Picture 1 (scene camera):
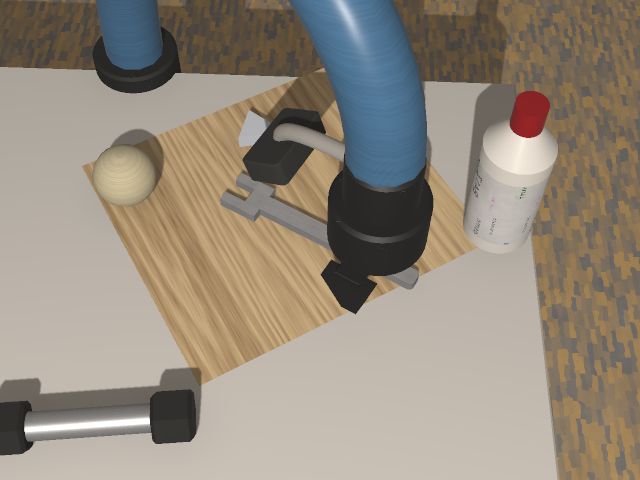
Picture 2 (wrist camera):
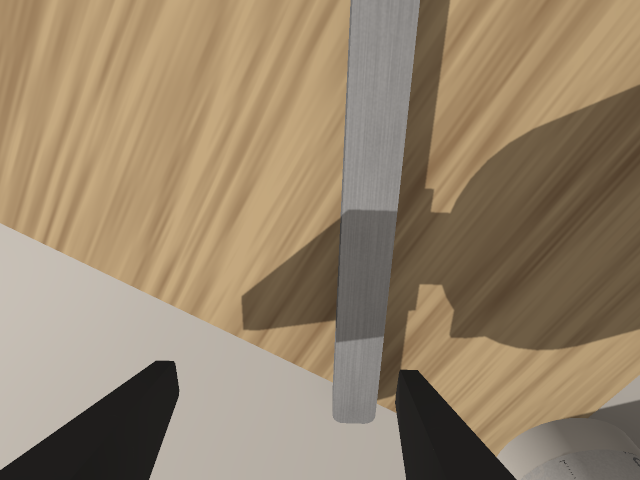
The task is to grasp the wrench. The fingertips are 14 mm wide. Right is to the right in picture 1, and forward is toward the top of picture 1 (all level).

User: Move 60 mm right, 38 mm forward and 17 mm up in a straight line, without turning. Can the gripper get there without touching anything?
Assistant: No.
